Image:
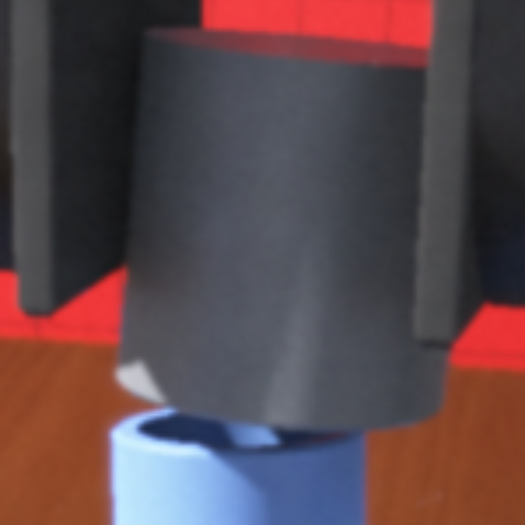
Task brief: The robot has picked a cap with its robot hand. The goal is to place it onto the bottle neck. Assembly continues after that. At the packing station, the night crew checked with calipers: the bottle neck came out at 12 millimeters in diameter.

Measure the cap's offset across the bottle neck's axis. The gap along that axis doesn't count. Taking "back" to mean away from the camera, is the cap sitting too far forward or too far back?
too far forward
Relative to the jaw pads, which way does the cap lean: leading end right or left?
Left
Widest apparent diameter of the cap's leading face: 328 px
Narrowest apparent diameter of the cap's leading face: 70 px
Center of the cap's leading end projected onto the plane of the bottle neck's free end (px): (279, 437)
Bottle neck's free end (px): (239, 425)
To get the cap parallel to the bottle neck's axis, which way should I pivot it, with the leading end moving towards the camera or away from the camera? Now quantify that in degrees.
2.2° towards
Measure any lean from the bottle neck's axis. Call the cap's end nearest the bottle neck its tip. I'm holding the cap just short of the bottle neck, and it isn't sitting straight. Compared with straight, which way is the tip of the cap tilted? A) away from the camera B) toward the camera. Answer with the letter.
A
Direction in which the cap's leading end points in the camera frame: [-0.08, 0.93, 0.35]
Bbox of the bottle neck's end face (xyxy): [112, 403, 365, 450]
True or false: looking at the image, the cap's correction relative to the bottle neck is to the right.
False
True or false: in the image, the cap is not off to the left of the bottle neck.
True
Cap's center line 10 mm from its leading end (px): (302, 171)
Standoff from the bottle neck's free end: 2.0 mm
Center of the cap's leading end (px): (279, 393)
